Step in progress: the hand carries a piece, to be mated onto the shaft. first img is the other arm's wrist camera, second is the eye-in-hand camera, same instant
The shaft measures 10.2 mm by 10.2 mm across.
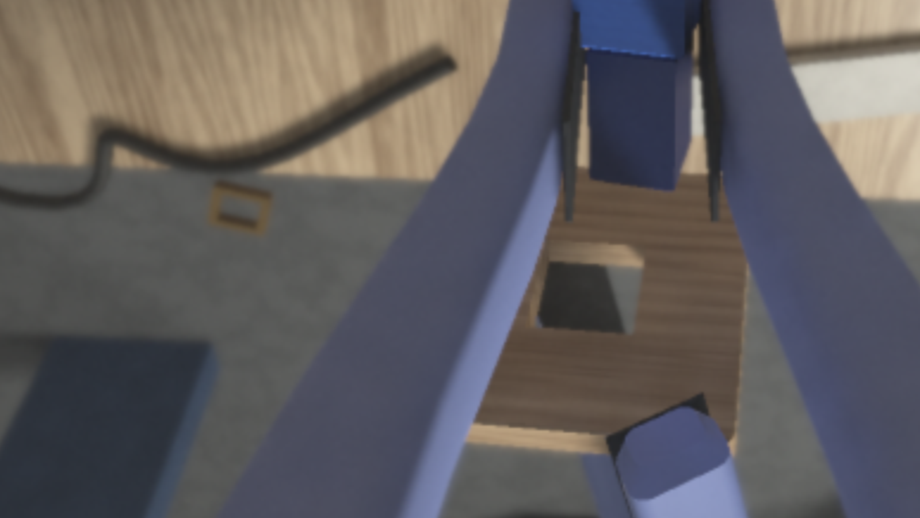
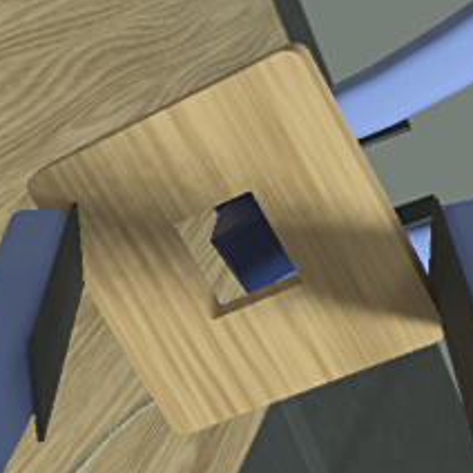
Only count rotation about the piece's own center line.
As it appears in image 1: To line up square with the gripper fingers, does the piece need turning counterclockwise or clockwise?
Counterclockwise
